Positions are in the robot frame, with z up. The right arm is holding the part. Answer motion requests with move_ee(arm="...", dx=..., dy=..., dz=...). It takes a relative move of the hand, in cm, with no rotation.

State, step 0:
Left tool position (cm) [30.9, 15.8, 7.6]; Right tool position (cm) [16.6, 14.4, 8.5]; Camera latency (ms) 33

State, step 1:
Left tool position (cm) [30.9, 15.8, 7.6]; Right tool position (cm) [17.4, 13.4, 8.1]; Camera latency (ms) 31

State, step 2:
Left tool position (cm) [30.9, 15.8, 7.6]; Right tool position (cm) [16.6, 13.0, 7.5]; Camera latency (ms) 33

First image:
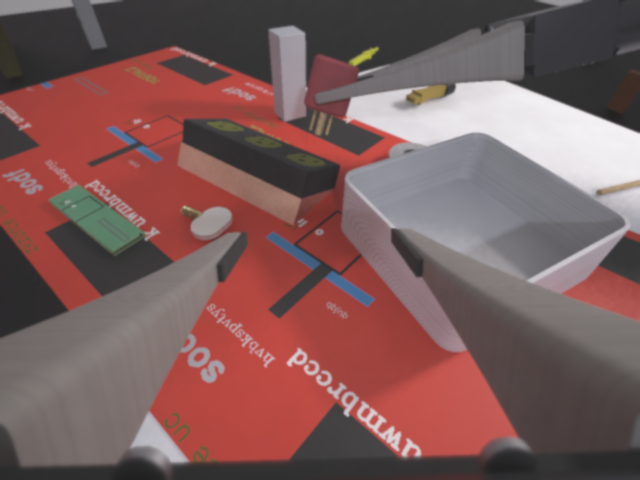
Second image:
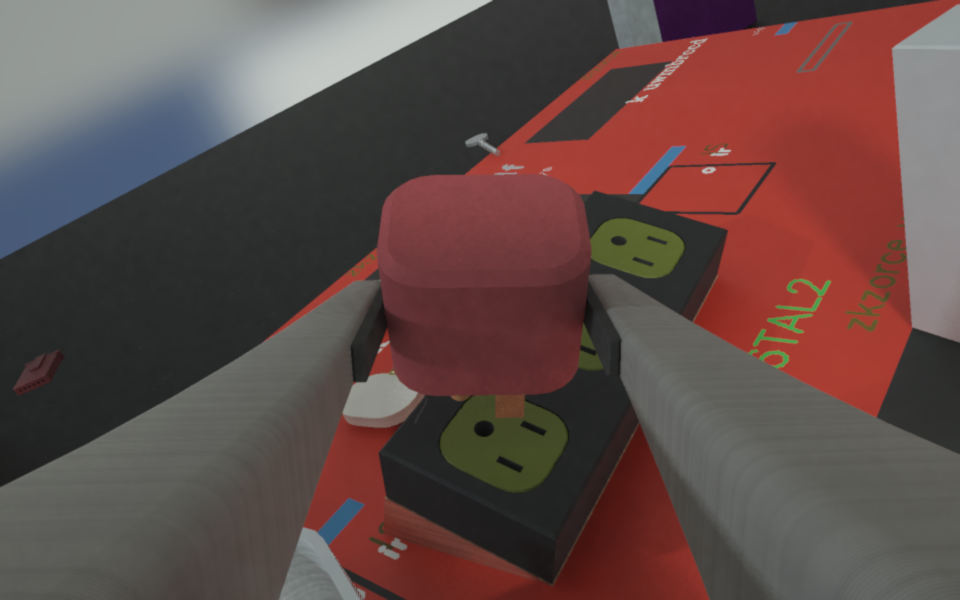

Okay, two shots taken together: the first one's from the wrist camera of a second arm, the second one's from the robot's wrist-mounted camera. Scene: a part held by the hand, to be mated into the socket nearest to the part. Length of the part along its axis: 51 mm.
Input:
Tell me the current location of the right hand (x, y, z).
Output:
[16.6, 13.0, 7.5]
